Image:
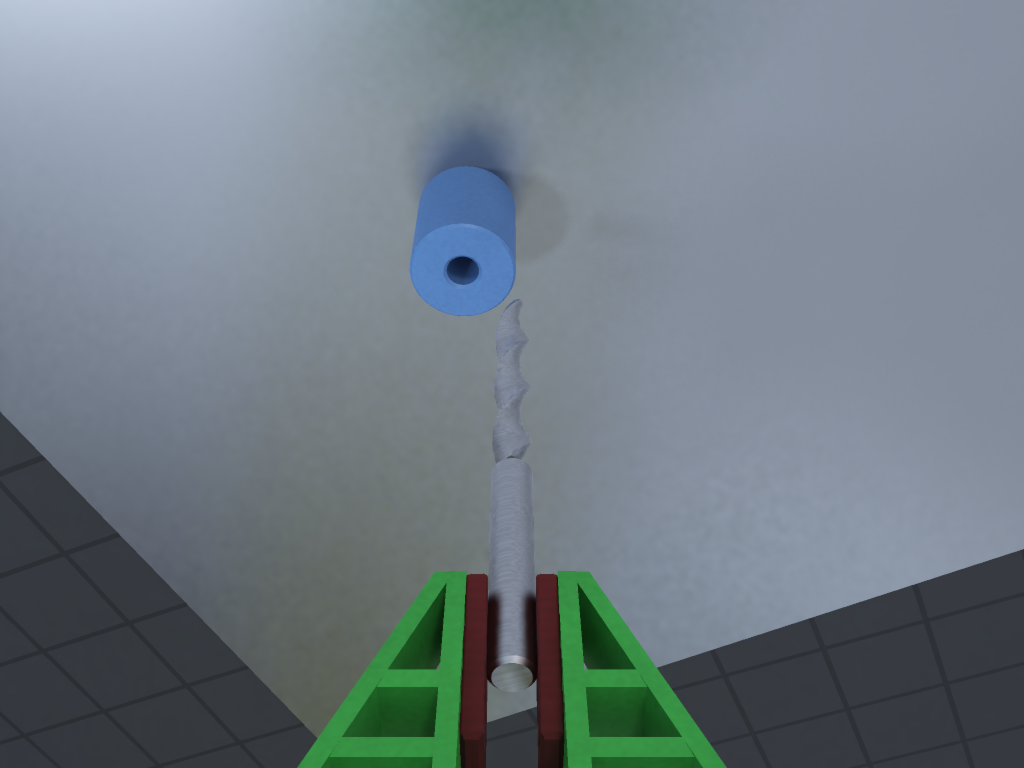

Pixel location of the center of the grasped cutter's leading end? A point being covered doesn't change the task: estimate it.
(512, 311)

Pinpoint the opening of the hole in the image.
(462, 272)

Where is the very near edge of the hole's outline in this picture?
(463, 258)

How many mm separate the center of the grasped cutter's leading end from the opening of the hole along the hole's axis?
12.5 mm

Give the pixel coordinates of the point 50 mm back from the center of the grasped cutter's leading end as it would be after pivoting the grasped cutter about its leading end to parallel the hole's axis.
(512, 536)

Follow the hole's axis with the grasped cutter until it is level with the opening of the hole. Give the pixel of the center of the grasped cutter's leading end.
(512, 271)

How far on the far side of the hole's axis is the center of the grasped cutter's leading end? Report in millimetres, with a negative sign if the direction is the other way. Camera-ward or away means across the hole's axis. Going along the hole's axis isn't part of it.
-0.5

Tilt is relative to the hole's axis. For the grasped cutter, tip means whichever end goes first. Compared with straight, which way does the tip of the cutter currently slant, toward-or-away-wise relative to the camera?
Away from the camera

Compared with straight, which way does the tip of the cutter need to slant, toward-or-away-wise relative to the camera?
Toward the camera
